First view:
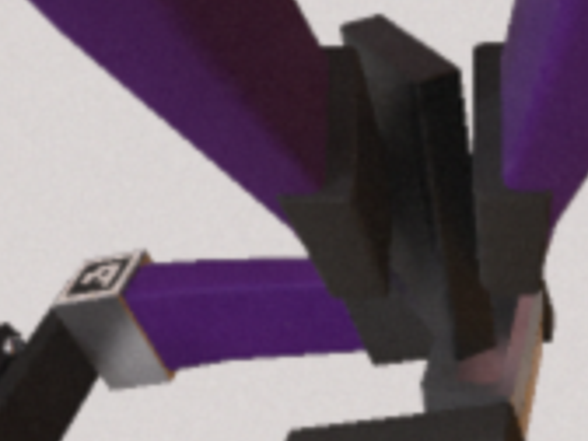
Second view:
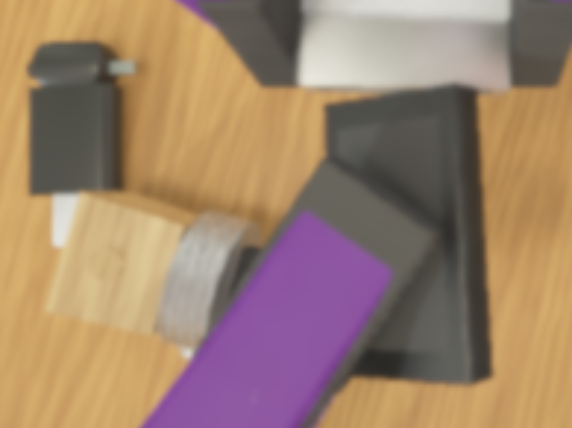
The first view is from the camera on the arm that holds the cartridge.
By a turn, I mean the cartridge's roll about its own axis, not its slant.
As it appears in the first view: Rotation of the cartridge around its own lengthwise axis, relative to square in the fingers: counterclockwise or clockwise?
counterclockwise
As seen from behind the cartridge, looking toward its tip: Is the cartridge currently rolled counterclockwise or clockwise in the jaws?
counterclockwise
